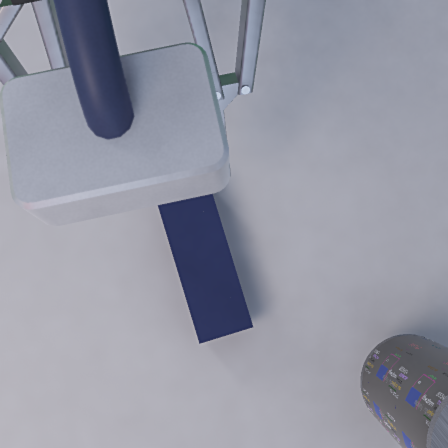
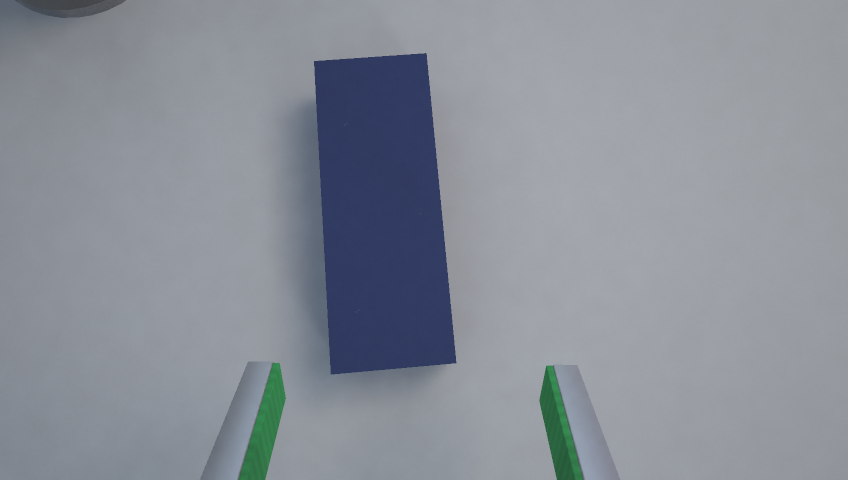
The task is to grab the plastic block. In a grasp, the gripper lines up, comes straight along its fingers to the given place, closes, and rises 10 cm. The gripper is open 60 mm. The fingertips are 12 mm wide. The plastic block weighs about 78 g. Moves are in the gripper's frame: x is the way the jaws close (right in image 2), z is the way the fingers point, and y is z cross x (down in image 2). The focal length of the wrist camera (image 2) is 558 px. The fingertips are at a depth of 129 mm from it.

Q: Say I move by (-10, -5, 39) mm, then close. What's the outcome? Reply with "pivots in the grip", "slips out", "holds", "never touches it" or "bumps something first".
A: never touches it
